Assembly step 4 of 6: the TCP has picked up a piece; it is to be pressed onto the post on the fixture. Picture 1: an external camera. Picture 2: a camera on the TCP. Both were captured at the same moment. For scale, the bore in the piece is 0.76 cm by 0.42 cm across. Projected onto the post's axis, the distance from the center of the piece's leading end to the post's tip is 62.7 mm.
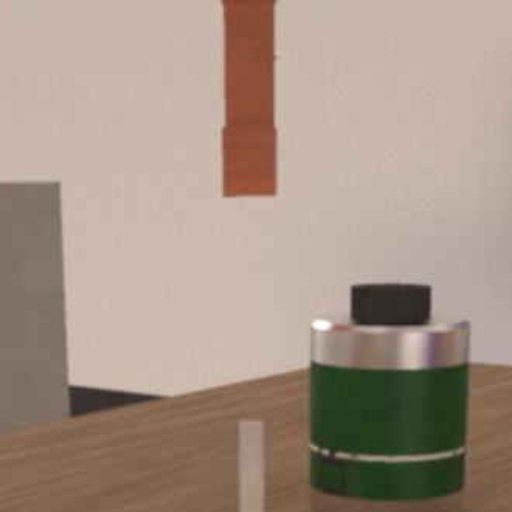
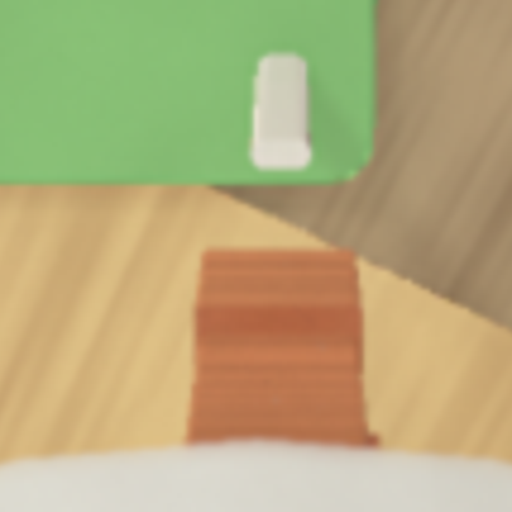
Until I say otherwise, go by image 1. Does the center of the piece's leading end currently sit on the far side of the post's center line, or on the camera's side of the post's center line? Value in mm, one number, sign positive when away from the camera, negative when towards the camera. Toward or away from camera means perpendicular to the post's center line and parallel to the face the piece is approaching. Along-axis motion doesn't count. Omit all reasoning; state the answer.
0
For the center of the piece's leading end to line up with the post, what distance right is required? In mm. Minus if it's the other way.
0
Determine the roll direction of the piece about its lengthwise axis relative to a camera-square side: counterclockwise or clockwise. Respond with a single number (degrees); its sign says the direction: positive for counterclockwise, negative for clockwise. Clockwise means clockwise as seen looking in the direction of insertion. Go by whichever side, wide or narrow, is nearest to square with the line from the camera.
-9
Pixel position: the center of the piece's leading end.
(249, 196)
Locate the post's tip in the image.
(251, 422)
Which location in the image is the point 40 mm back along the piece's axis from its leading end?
(249, 40)
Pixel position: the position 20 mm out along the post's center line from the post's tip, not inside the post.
(250, 352)
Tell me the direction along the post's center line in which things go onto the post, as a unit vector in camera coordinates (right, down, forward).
[0.01, 0.96, 0.28]
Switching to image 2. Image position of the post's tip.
(281, 154)
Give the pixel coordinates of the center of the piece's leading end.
(279, 304)
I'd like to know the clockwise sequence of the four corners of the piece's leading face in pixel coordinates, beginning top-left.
(201, 248), (356, 248), (354, 358), (203, 358)
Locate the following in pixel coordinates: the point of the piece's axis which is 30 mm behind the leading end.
(277, 416)
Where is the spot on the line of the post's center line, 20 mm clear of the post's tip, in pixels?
(280, 193)
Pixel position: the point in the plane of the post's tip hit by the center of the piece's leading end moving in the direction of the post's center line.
(281, 154)
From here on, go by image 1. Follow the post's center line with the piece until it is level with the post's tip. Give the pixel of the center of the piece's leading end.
(251, 422)
